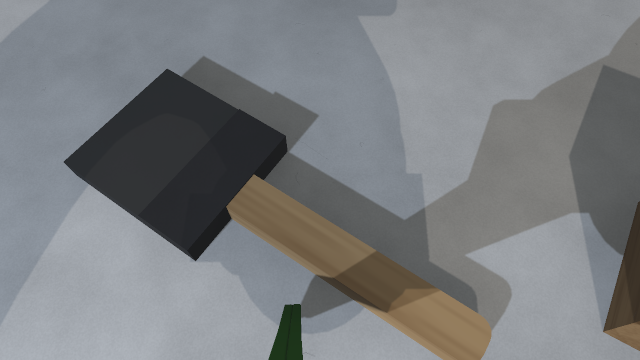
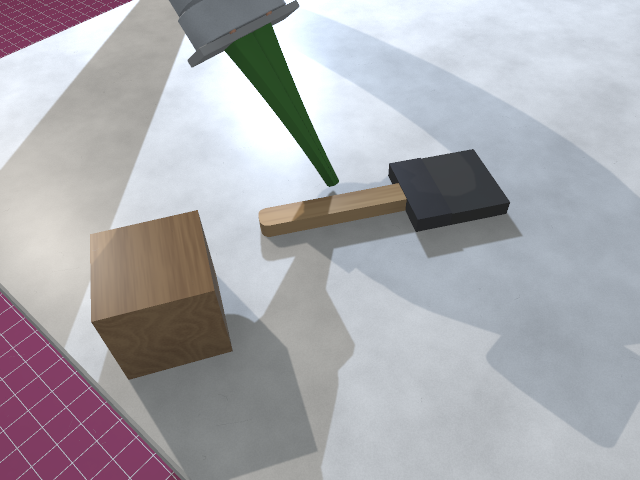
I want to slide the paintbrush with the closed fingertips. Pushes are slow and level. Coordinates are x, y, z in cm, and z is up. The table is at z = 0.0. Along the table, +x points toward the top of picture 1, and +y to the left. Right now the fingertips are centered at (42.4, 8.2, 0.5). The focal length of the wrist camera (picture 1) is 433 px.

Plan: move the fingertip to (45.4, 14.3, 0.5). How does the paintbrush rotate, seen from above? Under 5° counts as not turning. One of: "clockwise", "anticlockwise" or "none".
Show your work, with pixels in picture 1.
The push goes from (293, 314) to (145, 238).
In picture 1, it goes mostly left.
The center of mass is at (234, 191).
The push's line passes below the center of mass.
Pushing left, below the center of mass, turns it clockwise.
Answer: clockwise

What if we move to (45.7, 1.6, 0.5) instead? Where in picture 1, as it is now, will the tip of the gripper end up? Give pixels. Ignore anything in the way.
(459, 229)
